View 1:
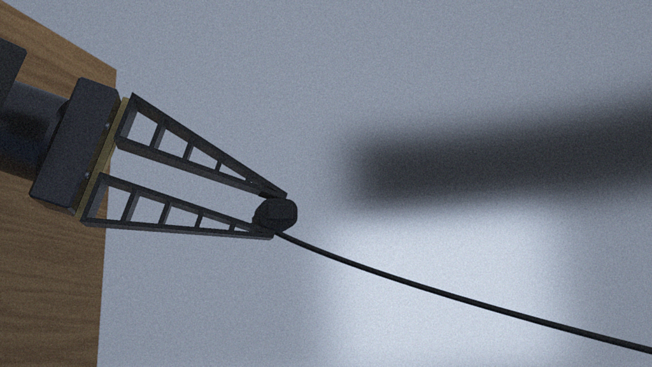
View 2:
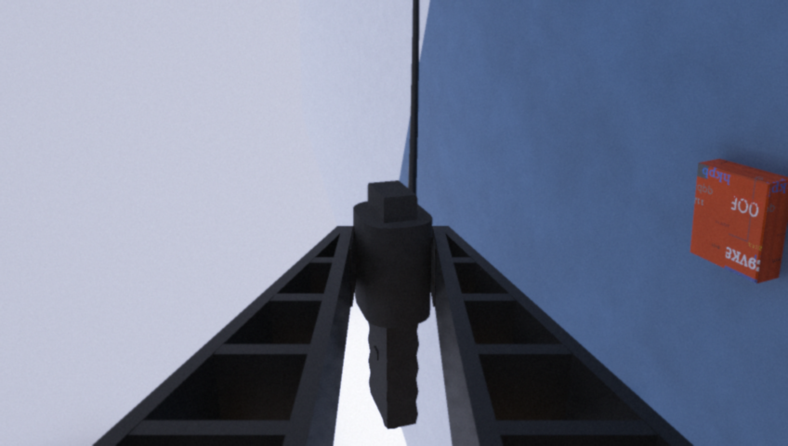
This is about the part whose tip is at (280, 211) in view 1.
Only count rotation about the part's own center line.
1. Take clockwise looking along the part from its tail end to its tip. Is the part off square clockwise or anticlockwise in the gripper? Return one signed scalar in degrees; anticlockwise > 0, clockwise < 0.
-17.7
